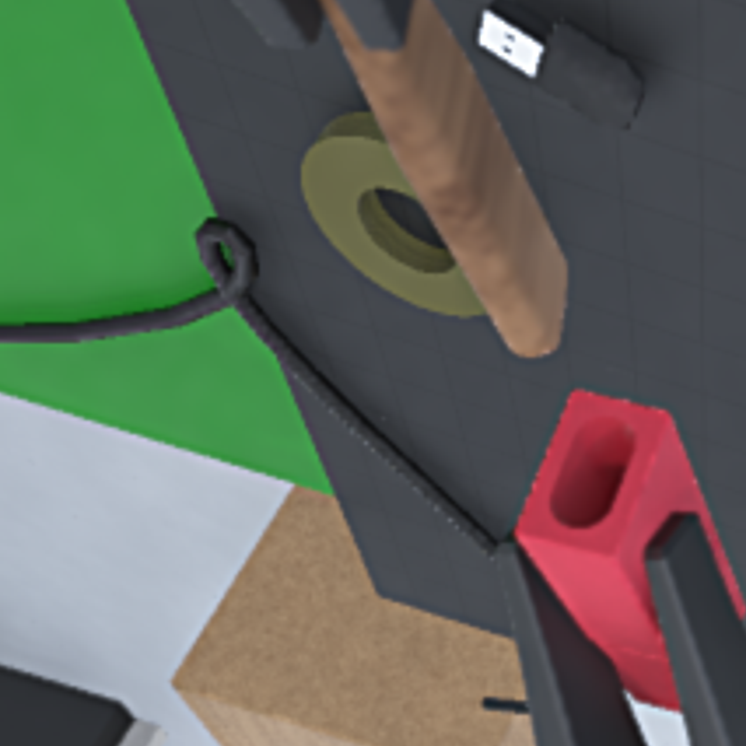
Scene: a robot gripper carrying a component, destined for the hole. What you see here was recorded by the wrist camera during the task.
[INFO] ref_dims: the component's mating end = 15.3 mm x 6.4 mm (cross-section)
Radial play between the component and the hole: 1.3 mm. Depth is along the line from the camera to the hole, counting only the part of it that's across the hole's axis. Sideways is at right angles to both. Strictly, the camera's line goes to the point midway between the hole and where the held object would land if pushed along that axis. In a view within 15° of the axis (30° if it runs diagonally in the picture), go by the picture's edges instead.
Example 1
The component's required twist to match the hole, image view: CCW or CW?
CW
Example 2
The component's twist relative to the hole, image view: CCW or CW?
CCW
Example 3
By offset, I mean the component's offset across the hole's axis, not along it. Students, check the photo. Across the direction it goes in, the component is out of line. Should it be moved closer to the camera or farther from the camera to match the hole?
Closer
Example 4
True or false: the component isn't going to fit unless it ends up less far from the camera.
True
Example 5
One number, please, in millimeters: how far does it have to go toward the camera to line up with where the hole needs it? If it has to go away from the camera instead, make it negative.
+11.1 mm
